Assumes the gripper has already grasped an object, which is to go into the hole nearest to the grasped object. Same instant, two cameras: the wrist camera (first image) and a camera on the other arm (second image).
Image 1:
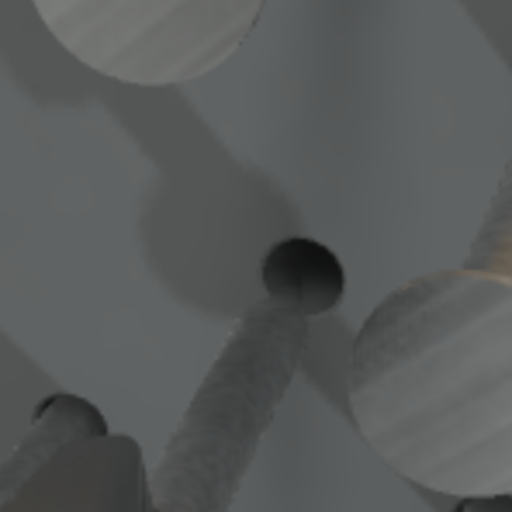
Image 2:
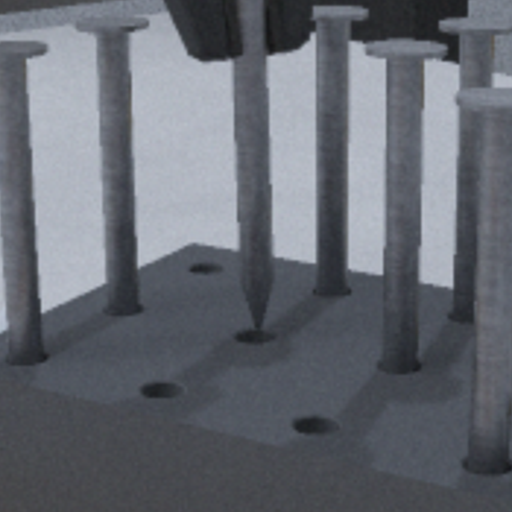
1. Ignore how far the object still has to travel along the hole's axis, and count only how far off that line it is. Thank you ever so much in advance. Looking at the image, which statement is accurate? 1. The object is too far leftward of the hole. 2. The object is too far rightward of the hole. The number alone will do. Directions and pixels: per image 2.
2
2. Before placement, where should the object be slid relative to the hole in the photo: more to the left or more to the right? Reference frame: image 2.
It should be slid more to the left.
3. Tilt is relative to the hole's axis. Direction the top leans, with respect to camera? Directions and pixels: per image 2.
Away from the camera.
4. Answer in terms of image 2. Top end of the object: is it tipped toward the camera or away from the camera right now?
away
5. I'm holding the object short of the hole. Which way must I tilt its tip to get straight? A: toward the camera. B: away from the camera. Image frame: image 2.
B
